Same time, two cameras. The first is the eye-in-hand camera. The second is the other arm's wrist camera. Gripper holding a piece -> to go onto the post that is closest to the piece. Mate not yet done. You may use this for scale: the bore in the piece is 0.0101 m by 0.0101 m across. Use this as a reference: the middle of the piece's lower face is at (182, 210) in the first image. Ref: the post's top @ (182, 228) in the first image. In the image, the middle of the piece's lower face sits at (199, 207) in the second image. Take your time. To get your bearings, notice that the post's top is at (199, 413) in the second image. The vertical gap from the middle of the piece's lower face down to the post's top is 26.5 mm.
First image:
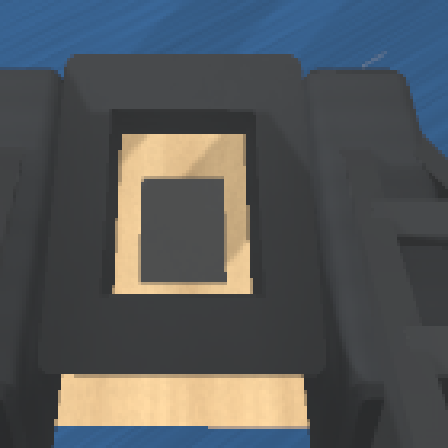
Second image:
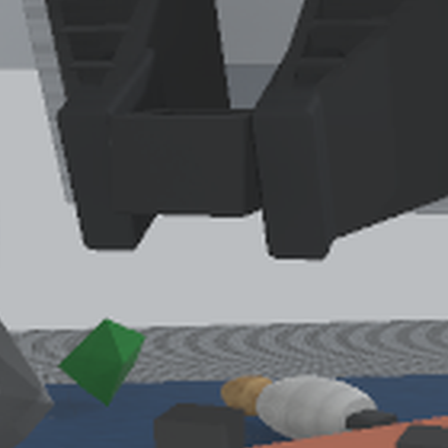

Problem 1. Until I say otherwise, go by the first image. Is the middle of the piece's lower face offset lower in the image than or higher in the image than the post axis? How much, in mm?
0.0 mm
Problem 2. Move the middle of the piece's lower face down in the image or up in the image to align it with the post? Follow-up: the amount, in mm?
0.0 mm
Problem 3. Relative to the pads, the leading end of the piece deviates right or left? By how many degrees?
0°
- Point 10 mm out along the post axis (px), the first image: (182, 222)
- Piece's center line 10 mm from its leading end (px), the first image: (182, 199)
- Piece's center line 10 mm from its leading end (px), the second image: (198, 126)
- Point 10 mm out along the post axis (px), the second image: (199, 337)
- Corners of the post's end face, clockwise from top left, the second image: (154, 419), (178, 402), (244, 408), (222, 426)
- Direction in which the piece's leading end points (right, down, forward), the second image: [0.02, 0.98, 0.20]
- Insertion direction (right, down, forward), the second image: [0.02, 0.98, 0.20]
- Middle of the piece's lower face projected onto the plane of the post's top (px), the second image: (199, 413)
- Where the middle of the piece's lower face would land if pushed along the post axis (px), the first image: (182, 228)
